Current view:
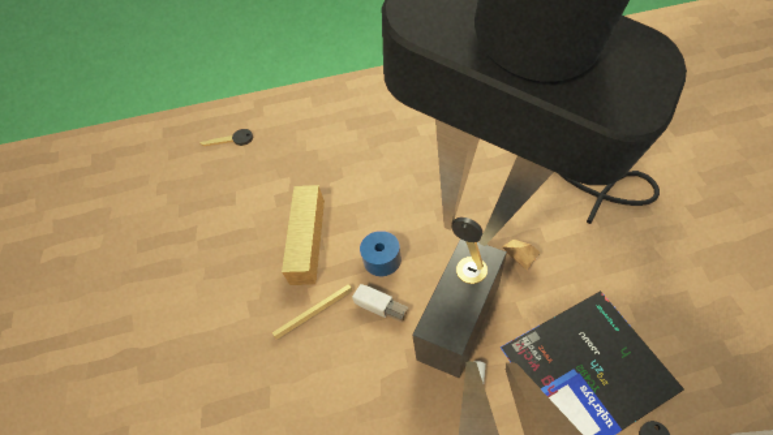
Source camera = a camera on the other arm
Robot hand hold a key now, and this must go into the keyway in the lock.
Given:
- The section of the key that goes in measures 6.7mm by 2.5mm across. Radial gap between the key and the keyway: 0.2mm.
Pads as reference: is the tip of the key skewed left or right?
right

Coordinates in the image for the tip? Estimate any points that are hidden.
(479, 268)

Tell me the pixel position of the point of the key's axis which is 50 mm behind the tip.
(464, 221)

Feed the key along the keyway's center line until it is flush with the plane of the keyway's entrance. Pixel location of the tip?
(479, 270)

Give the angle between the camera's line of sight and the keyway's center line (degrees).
31.0°

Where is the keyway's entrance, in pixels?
(471, 269)

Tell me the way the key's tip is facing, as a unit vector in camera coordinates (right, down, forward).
[0.27, 0.54, 0.80]

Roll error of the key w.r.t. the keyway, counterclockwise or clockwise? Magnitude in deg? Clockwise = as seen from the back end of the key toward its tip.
Hard to tell from this view: probably between 17.0° clockwise and 20.0° counterclockwise. I'd look again from closer, or from another side.

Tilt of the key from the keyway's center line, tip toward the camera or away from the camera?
toward

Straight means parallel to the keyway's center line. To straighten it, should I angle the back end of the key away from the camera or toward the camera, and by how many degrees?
Toward the camera, 4.2 degrees

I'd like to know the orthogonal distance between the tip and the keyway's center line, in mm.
5 mm
